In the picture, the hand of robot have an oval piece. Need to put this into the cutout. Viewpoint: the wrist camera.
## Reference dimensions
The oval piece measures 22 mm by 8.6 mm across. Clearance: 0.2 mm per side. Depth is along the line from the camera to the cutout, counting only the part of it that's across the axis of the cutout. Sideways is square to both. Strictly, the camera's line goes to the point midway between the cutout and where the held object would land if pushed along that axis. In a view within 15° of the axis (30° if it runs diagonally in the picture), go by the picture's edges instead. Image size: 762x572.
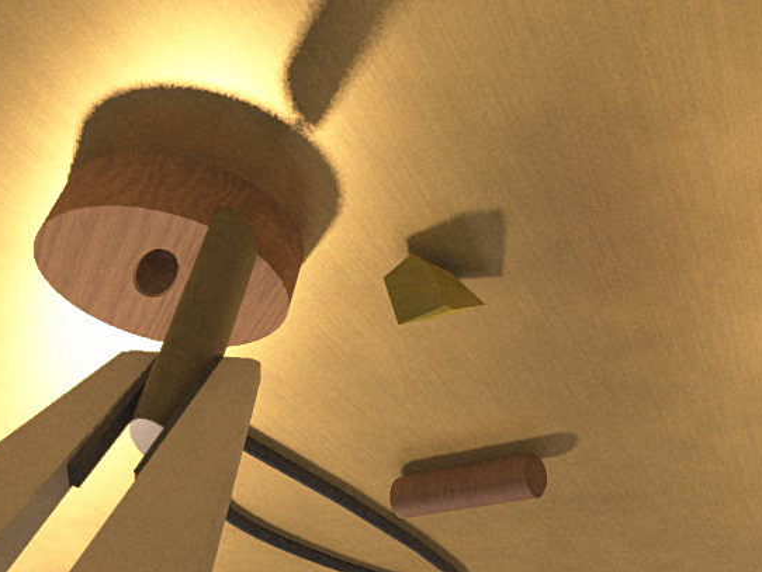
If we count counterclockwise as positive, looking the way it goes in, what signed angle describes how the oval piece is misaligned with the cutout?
27°

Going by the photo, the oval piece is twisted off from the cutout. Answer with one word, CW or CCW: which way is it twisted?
CCW

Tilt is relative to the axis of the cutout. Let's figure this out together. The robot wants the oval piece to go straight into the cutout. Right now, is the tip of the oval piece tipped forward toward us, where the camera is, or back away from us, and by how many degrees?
Back away from us, 2 degrees.

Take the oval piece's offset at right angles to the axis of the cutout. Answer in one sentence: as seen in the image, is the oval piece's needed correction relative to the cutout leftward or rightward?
Its needed correction is leftward.

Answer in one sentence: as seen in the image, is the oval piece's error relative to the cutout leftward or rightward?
Its error is rightward.

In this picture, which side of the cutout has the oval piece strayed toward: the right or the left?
It has strayed toward the right.

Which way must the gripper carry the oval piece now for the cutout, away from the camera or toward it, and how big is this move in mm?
Away from the camera, 29.2 mm.

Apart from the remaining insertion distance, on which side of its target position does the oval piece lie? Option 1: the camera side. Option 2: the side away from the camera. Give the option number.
1
